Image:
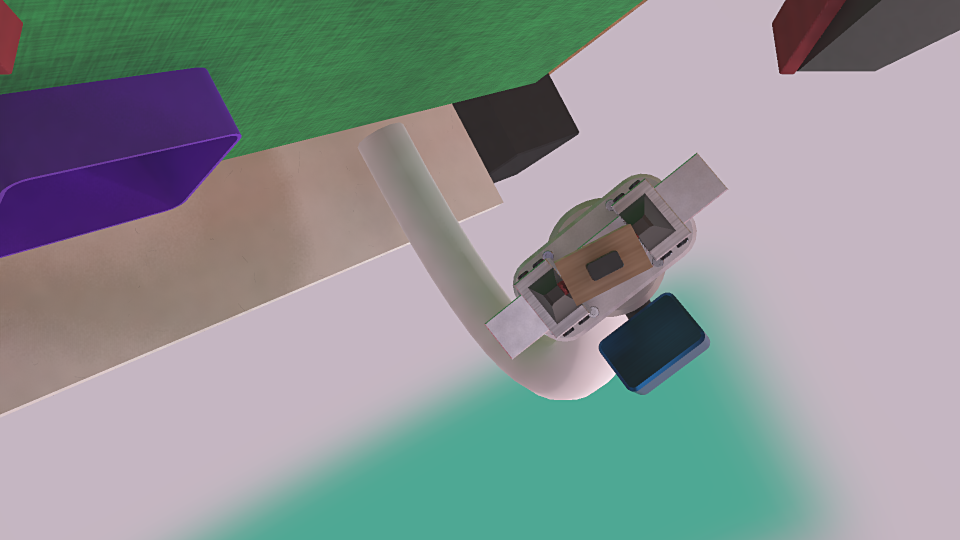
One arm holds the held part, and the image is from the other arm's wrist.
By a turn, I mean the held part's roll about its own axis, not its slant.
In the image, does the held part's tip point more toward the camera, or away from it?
Toward
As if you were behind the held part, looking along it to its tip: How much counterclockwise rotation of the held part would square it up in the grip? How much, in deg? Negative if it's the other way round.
-12
